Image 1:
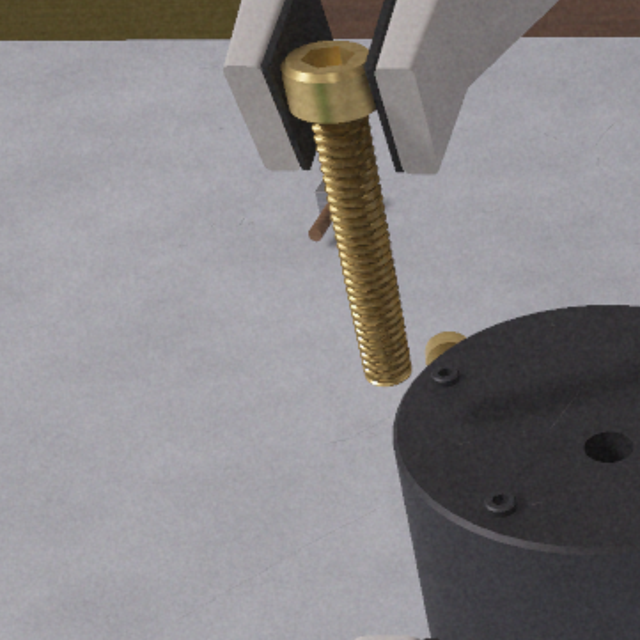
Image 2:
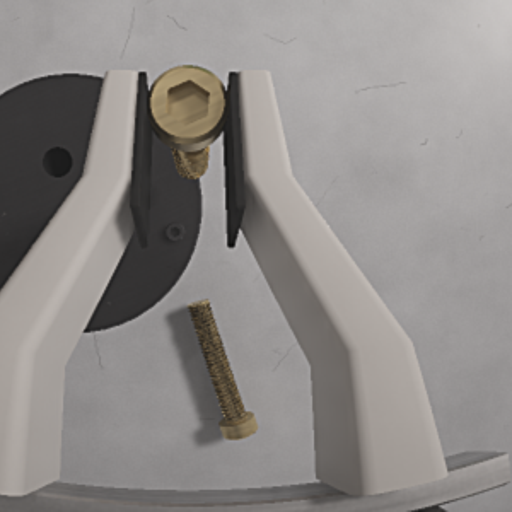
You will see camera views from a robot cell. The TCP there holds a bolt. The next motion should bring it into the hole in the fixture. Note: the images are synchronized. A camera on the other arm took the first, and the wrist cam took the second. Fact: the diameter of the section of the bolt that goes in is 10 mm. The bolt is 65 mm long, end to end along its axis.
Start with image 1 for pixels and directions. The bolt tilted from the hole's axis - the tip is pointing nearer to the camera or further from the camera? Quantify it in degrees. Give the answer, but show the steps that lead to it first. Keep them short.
Tip at [388, 373]
50 mm back along its center line: [344, 141]
If it were straight, that would be at [343, 134]
The difference has a component of 7.4 px nearer to the camera
At about 2.29 px/mm, that's 7.4 / 2.29 = 3.2 mm
Its rear end leans asin(3.2 / 50) = 4° that way, so its tip points further from the camera
Answer: Further, 4°
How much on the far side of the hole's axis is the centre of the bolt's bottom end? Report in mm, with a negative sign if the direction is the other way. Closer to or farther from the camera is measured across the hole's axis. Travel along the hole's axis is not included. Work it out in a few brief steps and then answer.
Image 1: tip at [388, 373], hole at [608, 447]
Image 2: tip at [191, 163], hole at [57, 162]
Let g be the gap along the axis, d the offset away from image 1's camera, and s the offset to the right in image 1
s ≈ -43.1 mm
In image 1 it looks 16.5 mm out along the axis: 0.79 g + 0.61 d + 0.07 s = 16.5
In image 2 it looks -35.8 mm out along the axis: 0.26 g - 0.6 d + 0.76 s = -35.8
Solving: g = 15.6 mm, d = 11.8 mm
Answer: 11.8
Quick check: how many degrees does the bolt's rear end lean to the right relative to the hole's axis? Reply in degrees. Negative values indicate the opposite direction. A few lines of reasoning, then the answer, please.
Tip at [388, 373]
50 mm back along its center line: [344, 141]
If it were straight, that would be at [343, 134]
The difference has a component of 1.3 px to the right
At about 5.89 px/mm, that's 1.3 / 5.89 = 0.2 mm
Its rear end leans asin(0.2 / 50) = 0° that way
Answer: 0
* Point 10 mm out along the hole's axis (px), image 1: [607, 408]
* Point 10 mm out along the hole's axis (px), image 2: [50, 158]
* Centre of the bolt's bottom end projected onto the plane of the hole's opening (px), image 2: [191, 169]
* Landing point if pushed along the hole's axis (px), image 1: [400, 434]
